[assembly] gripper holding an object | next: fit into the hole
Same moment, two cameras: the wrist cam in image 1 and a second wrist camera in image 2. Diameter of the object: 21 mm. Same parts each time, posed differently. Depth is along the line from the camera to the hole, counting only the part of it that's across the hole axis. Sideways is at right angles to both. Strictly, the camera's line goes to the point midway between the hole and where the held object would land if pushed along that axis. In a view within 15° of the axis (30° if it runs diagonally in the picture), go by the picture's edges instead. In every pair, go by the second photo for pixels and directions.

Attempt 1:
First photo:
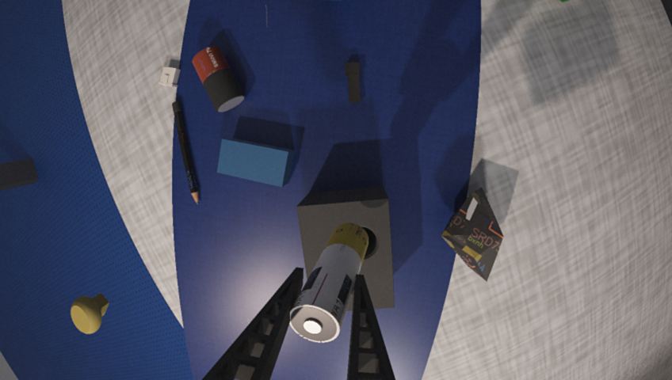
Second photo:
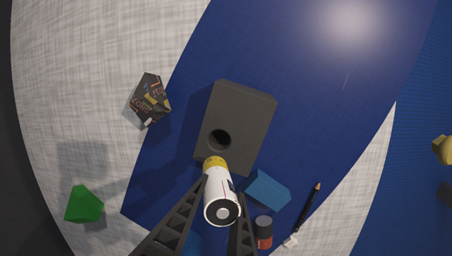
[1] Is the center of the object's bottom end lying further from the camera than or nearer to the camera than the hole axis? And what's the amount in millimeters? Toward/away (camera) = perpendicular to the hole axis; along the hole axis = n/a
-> Further, 12.6 mm

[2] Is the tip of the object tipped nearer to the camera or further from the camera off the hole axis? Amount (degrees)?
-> Further, 11°

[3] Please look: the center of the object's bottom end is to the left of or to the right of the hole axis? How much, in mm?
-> Right, 5.2 mm

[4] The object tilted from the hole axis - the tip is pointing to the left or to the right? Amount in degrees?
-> Left, 10°
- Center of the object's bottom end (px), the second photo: [214, 167]
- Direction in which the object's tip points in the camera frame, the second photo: [-0.11, -0.19, 0.97]

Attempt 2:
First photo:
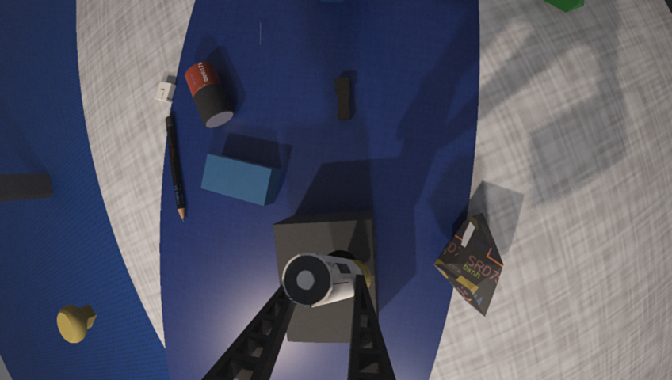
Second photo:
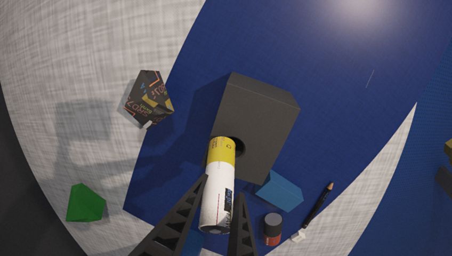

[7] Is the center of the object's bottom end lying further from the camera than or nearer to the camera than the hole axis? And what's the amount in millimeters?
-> Nearer, 5.8 mm

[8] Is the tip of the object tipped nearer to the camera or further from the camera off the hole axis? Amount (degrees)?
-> Nearer, 19°

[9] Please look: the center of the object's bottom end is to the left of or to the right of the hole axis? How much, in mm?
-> Left, 7.9 mm

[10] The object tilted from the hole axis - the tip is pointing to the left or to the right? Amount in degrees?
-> Left, 6°
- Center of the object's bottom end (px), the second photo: [222, 145]
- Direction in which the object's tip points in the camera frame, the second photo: [0.05, -0.71, 0.70]

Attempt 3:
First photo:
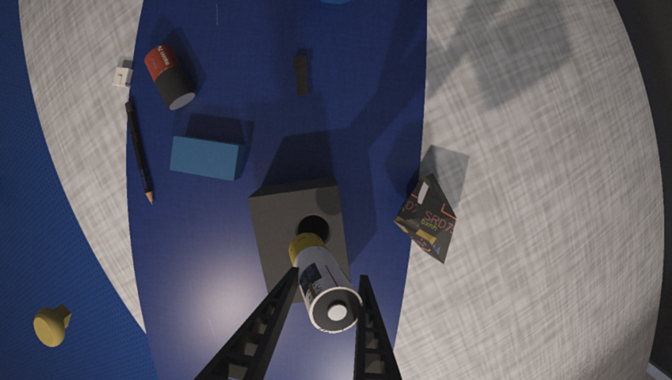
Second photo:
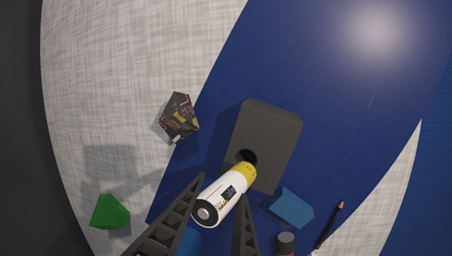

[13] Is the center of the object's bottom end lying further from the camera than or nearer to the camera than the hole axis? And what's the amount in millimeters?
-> Nearer, 2.3 mm

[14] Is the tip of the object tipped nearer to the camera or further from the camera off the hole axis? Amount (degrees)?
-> Further, 2°

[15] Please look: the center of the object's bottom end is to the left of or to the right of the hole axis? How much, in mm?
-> Right, 3.9 mm

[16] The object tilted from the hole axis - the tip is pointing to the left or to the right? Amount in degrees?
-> Right, 11°
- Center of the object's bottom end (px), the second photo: [244, 172]
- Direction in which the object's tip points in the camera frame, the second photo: [0.41, -0.15, 0.90]

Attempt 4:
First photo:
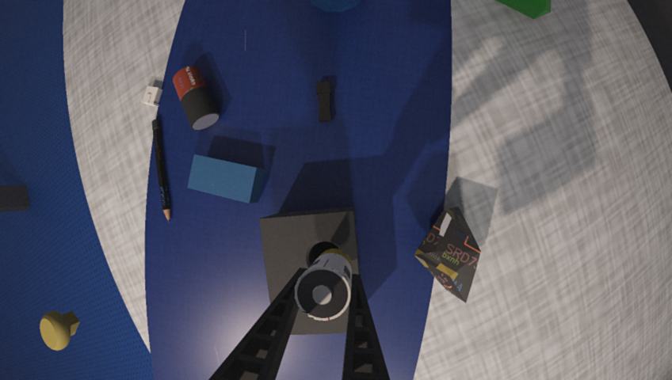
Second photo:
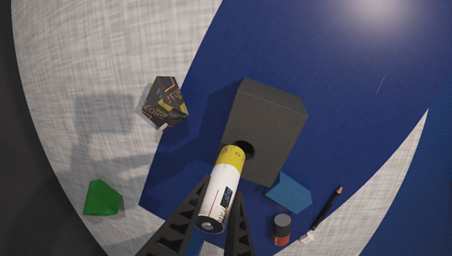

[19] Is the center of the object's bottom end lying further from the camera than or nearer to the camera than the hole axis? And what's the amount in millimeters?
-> Nearer, 2.8 mm

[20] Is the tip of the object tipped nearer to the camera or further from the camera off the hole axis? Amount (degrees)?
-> Nearer, 5°

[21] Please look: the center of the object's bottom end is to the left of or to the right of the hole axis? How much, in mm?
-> Left, 6.4 mm

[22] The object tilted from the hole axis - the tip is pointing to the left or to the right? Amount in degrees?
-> Right, 1°
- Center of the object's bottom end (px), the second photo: [232, 155]
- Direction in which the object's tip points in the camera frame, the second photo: [0.24, -0.50, 0.83]
